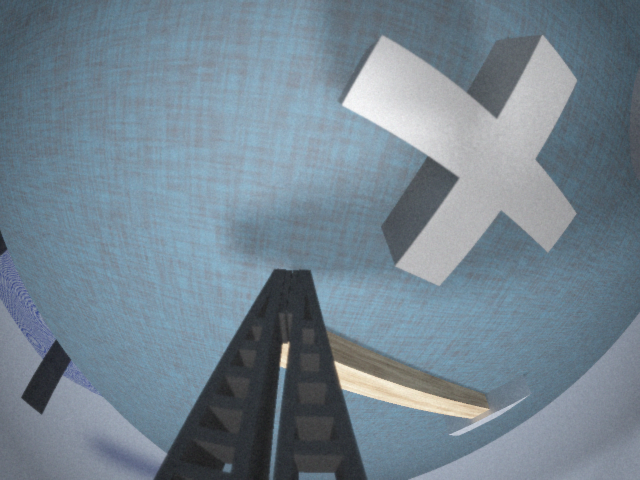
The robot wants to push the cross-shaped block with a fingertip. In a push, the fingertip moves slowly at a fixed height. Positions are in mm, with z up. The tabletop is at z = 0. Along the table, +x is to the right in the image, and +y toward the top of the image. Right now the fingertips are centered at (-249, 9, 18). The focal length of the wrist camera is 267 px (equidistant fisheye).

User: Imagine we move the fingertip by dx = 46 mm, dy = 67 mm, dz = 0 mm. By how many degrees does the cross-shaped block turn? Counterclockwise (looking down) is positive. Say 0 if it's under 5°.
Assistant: -25
